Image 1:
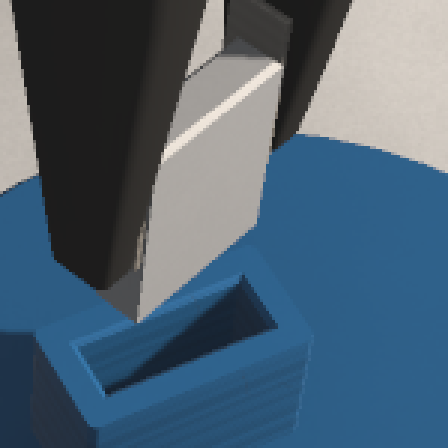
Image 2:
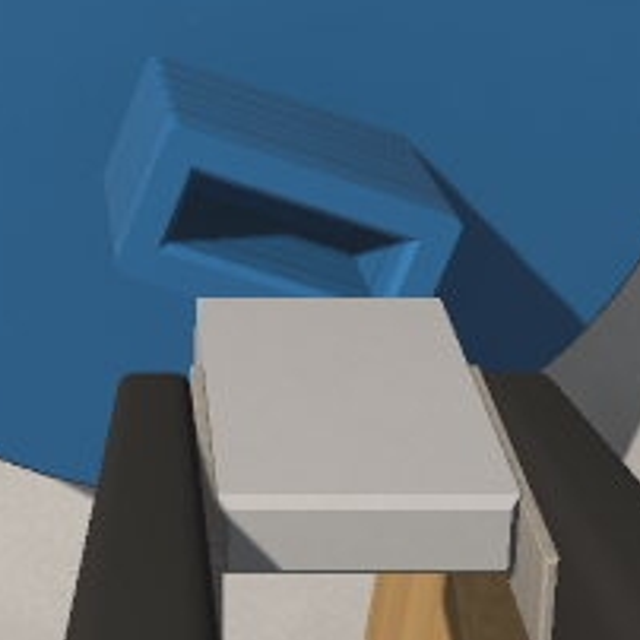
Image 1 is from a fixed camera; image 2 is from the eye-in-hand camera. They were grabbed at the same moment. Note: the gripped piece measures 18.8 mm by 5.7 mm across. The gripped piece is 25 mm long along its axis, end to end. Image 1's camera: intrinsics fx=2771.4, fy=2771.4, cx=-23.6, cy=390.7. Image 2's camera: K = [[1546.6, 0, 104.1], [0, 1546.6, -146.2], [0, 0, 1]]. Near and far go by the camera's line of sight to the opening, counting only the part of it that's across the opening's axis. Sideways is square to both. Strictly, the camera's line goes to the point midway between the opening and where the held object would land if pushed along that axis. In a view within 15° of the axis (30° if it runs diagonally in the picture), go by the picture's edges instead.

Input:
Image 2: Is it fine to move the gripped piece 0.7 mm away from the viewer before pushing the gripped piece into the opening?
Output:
Not yet. That move goes the wrong way. Tilt the gripped piece's rear end 4° to the right, pivoting on its leading end. Twist it 20° clockwise, as seen from its rear end. Move the gripped piece 0.7 mm toward the viewer. Then slide it straight in.
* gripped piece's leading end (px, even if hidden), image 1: (176, 262)
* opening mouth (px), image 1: (173, 334)
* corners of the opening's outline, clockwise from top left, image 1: (77, 344), (239, 278), (270, 324), (106, 391)
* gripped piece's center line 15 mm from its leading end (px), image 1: (189, 165)
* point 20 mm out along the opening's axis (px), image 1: (186, 221)
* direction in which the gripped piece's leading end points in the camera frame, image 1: [-0.03, 0.60, 0.80]
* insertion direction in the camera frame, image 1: [-0.01, 0.55, 0.83]
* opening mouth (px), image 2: (289, 245)
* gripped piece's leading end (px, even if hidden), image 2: (315, 326)
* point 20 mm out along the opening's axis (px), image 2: (339, 370)
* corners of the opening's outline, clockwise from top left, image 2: (196, 176), (410, 245), (380, 313), (168, 246)
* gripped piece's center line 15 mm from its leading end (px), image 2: (344, 443)
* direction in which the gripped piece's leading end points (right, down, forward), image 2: [0.00, -0.23, 0.97]
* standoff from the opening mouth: 12.1 mm
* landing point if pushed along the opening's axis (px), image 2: (288, 254)
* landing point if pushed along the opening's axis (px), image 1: (168, 329)
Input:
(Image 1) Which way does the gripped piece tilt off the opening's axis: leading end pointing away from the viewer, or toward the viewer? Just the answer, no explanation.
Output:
toward
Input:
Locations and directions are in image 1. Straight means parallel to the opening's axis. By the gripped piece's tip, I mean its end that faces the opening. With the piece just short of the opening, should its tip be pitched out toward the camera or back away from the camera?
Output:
Back away from the camera
